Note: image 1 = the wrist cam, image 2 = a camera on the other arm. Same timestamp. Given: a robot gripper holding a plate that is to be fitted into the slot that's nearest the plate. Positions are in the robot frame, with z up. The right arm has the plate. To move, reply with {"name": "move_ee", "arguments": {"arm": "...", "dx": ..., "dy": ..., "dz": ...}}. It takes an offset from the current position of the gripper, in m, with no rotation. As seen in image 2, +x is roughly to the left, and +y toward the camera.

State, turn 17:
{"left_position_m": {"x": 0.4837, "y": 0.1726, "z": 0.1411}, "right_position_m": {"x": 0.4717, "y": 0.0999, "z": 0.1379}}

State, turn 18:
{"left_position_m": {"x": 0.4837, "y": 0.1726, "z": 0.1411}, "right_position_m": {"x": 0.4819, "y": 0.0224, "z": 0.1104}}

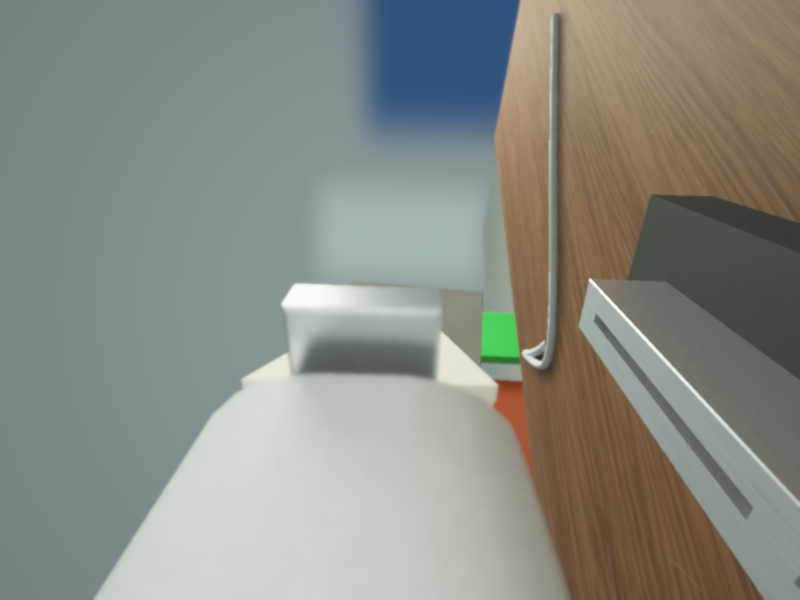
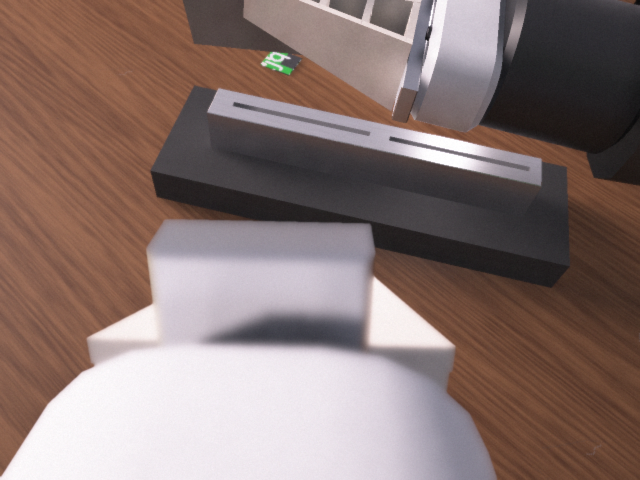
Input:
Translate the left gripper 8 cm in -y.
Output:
{"name": "move_ee", "arguments": {"arm": "left", "dx": 0.0000, "dy": -0.0800, "dz": 0.0000}}
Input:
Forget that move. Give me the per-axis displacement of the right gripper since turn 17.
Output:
{"x": 0.0102, "y": -0.0775, "z": -0.0275}
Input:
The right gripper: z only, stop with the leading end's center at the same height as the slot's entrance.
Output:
{"name": "move_ee", "arguments": {"arm": "right", "dx": 0.0000, "dy": 0.0000, "dz": -0.0378}}
